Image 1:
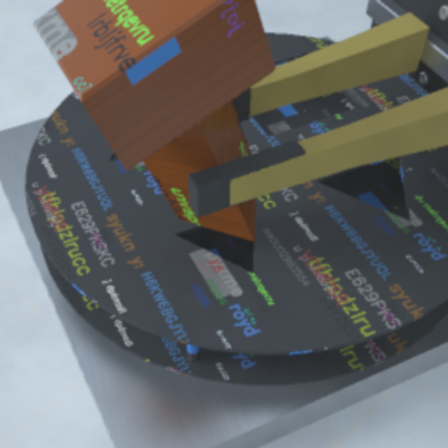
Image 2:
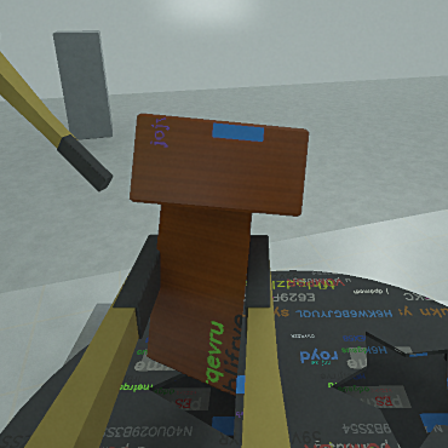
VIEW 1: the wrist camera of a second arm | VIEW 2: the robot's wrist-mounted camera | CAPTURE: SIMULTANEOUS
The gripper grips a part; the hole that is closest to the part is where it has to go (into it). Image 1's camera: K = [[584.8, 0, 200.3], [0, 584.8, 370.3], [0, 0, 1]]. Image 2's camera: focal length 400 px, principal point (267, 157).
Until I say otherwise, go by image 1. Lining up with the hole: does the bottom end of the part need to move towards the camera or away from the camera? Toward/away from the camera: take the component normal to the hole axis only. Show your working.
Image 1: leading end at (230, 210), hole at (227, 236)
Image 2: leading end at (207, 364), hole at (206, 388)
Let g be the gap along the axis, d the offset away from image 1's camera, and s the offset to the right in image 1
s ≈ 0.7 mm
In image 1 it looks 10.8 mm out along the axis: 0.7 g + 0.71 d = 10.8
In image 2 it looks 7.8 mm out along the axis: 0.64 g - 0.48 d - 0.6 s = 7.8
Solving: g = 13.9 mm, d = 1.5 mm
=> towards

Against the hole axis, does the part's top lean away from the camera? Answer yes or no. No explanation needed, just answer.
no

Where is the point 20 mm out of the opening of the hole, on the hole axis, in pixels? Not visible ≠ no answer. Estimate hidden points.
(228, 201)

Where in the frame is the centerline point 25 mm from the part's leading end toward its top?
(209, 167)

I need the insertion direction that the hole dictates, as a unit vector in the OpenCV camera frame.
[0.02, 0.53, 0.85]

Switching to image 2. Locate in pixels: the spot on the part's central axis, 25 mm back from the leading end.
(213, 299)

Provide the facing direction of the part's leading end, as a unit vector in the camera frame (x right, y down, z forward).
[-0.09, 1.00, 0.01]

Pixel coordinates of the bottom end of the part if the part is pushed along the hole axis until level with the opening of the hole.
(208, 391)

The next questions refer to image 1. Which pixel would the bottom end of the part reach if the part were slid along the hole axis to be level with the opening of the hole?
(229, 234)

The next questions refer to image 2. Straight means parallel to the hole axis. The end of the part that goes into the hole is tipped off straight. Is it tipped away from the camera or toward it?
toward

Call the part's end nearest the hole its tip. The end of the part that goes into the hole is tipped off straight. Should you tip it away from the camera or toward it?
away
